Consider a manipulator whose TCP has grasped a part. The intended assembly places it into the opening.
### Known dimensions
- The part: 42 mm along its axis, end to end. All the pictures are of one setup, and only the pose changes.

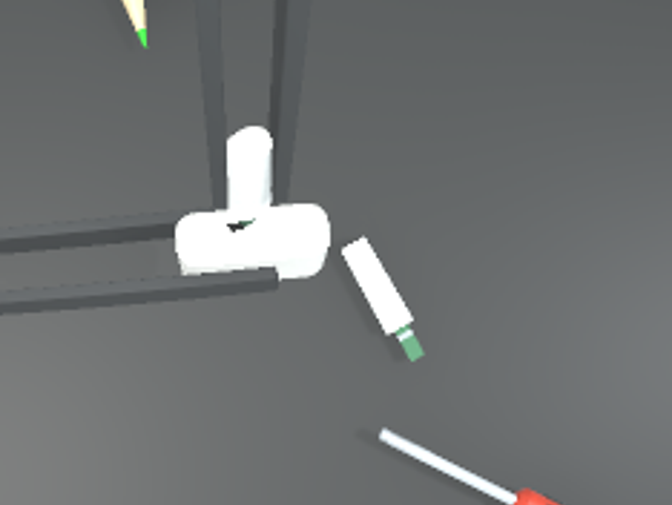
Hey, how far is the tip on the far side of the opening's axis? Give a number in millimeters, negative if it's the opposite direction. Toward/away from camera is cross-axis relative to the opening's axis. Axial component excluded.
0
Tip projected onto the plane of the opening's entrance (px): [249, 228]

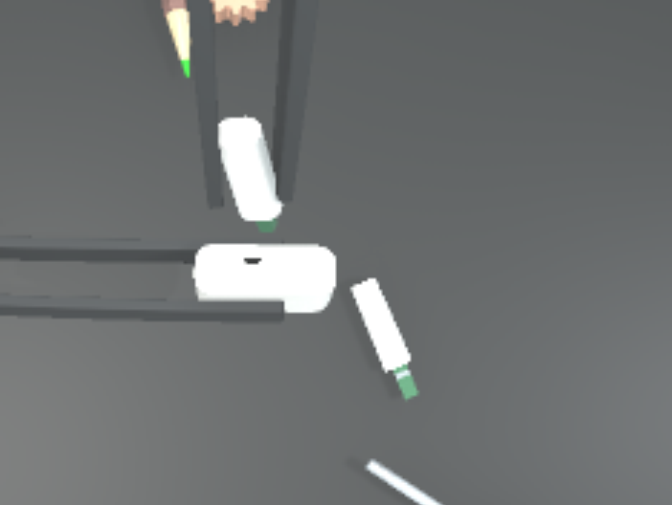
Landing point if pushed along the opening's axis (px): [264, 261]

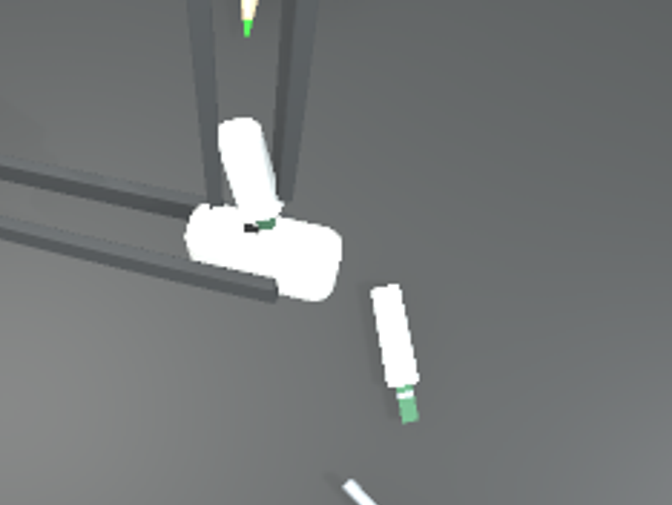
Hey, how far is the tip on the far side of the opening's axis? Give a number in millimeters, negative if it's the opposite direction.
-1
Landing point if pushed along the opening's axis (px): [267, 231]

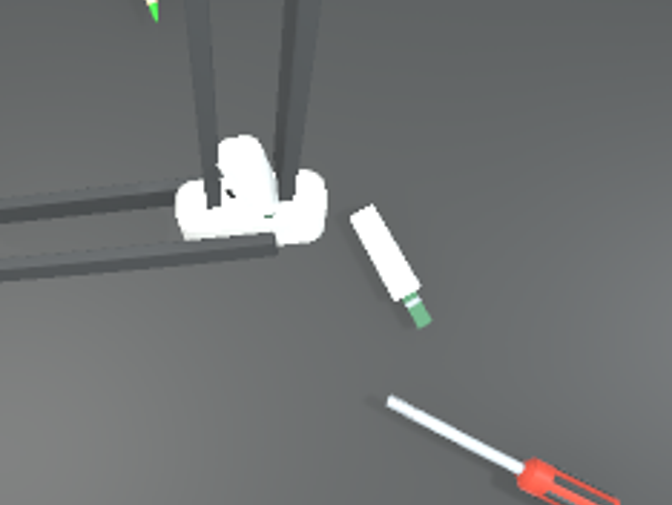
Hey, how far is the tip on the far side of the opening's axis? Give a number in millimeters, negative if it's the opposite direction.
-9
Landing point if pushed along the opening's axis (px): [269, 222]

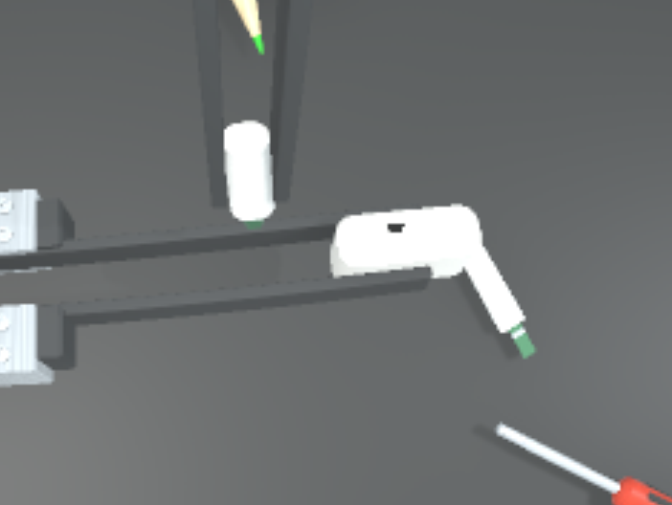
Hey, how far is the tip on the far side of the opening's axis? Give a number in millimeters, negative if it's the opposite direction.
-12
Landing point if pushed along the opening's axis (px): [253, 237]

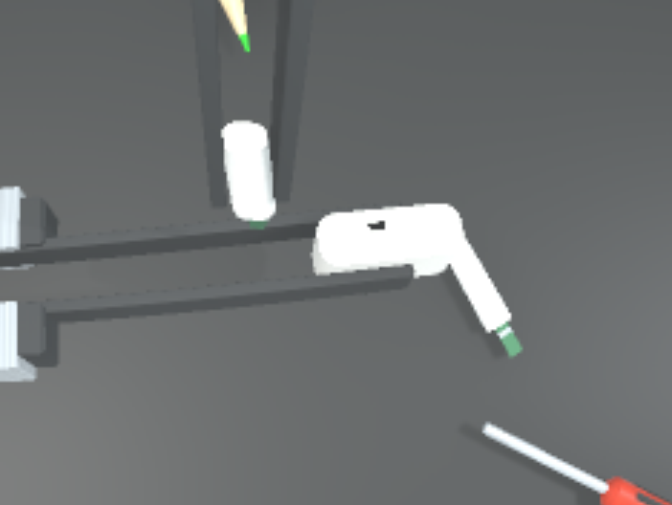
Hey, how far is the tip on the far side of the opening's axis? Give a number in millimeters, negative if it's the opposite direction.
-10
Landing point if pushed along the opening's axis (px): [256, 238]

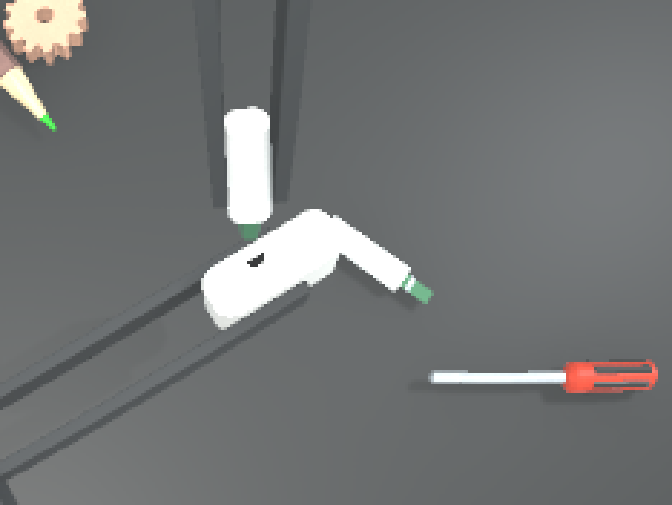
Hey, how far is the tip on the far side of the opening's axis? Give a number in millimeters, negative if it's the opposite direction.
2
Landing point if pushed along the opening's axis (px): [249, 251]

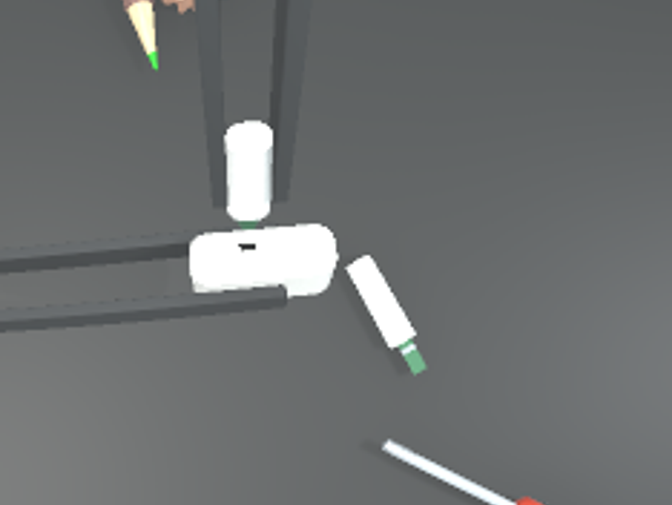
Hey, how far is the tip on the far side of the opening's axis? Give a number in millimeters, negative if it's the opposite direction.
0
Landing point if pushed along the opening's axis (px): [248, 247]
